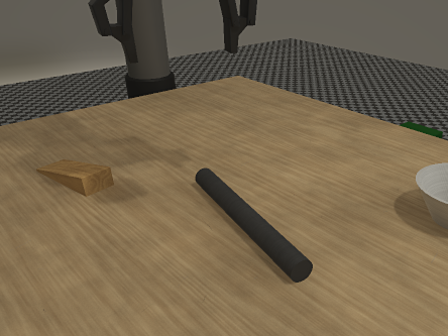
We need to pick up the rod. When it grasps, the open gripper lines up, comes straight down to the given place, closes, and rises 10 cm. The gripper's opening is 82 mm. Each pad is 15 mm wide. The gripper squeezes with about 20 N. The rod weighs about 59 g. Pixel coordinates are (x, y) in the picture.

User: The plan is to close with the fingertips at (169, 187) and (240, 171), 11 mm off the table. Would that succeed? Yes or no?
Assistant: Yes
